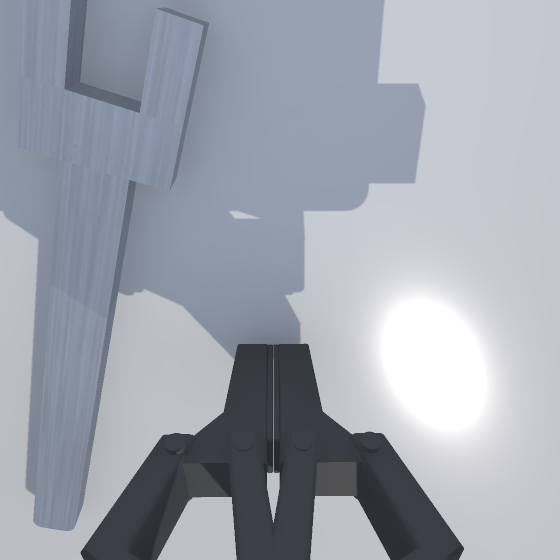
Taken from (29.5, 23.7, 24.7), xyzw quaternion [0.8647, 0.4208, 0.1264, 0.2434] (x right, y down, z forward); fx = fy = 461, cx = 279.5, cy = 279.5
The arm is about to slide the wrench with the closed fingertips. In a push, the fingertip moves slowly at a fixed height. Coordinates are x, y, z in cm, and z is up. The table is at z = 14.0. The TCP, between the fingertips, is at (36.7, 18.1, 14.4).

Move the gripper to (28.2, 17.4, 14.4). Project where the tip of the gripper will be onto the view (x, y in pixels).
(6, 146)

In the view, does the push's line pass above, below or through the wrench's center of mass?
Above it

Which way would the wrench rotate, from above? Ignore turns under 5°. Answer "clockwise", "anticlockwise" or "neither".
anticlockwise
